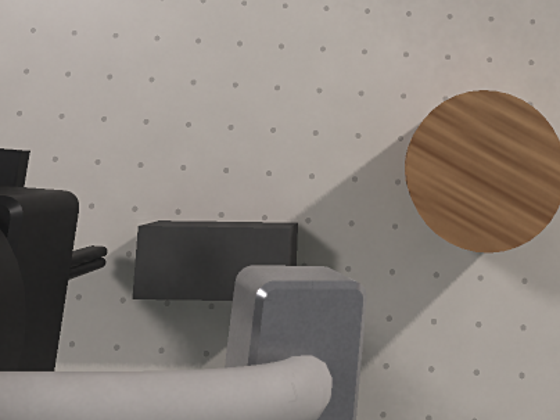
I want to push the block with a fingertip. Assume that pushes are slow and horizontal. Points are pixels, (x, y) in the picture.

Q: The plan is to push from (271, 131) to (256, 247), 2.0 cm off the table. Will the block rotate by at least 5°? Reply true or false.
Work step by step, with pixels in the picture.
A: In the picture, it goes mostly down.
The center of mass is at (219, 259). Projected to the push's height, it's at (214, 261).
The push's line passes right of the center of mass.
Pushing down, right of the center of mass, turns it clockwise.
Answer: true
